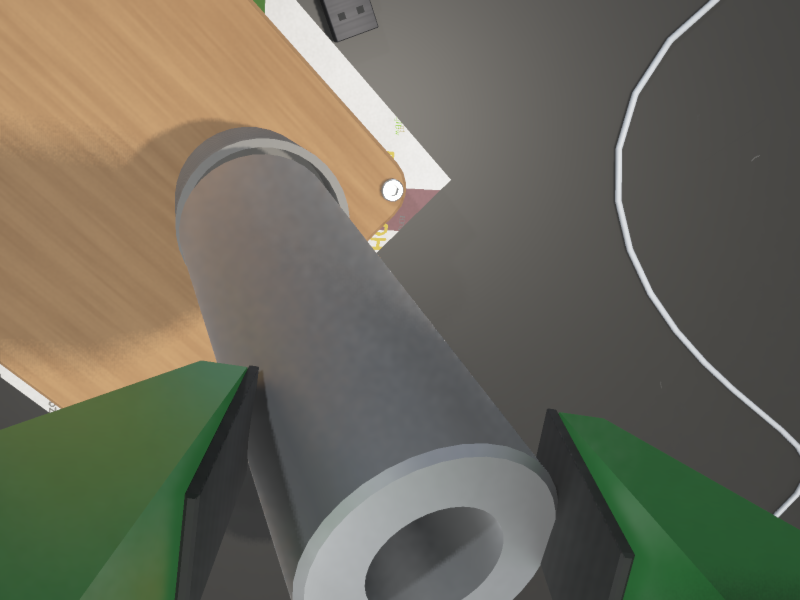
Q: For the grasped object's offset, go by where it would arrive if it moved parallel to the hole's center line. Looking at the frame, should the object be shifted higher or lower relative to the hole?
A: Lower
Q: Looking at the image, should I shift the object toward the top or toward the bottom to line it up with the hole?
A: Shift it toward the bottom of the image.
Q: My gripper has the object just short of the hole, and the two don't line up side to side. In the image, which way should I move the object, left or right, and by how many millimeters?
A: Right, 1.7 mm
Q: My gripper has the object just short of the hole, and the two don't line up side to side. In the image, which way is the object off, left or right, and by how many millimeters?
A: Left, 1.7 mm
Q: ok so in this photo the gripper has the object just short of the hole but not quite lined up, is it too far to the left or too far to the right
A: too far to the left
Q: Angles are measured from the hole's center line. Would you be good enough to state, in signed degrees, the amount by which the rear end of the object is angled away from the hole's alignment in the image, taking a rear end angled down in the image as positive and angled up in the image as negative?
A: +13°
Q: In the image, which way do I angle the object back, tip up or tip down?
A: Tip down
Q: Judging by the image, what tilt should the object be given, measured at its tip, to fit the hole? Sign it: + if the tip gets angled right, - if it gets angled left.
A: 6°
